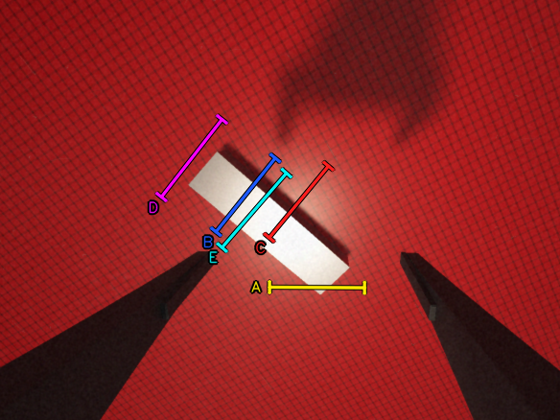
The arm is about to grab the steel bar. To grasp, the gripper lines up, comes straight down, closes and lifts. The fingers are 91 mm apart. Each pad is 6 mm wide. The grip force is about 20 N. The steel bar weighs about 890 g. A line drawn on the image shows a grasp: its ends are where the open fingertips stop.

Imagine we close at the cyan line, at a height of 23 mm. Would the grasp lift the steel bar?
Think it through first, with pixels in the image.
Open fingertips: [222, 247] and [286, 173]
Way in: clear.
Between the pads: nothing. They close 4 mm short of it.
Answer: No
